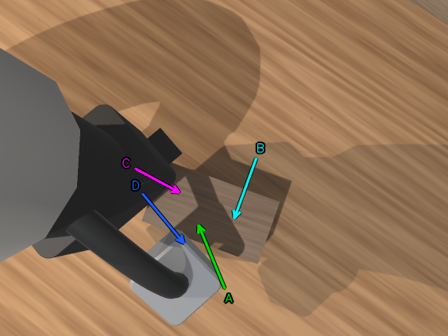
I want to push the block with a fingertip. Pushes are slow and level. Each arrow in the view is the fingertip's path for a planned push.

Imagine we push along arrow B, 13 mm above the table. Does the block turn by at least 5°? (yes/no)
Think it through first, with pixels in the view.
The push goes from [256, 158] to [234, 217].
In the view, it goes mostly down.
The center of mass is at [214, 211].
The push's line passes right of the center of mass.
Pushing down, right of the center of mass, turns it clockwise.
Answer: yes
